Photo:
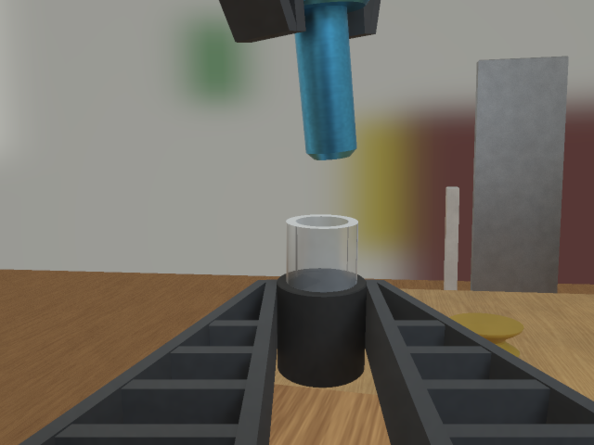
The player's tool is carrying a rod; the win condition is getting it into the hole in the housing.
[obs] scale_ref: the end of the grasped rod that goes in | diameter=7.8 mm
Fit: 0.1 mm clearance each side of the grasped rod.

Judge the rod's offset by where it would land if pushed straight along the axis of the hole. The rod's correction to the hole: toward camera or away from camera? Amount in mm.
Toward camera, 2 mm.

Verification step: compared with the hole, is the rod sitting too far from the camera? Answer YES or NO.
YES

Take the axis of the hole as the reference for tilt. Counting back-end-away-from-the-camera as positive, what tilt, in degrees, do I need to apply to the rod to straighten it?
2 degrees

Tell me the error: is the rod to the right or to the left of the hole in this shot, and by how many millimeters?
To the right, 1 millimeter

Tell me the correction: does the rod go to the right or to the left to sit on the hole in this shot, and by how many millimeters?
To the left, 1 millimeter

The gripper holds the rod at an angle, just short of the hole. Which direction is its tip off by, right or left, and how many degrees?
Right, 6 degrees

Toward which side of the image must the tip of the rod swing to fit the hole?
Left
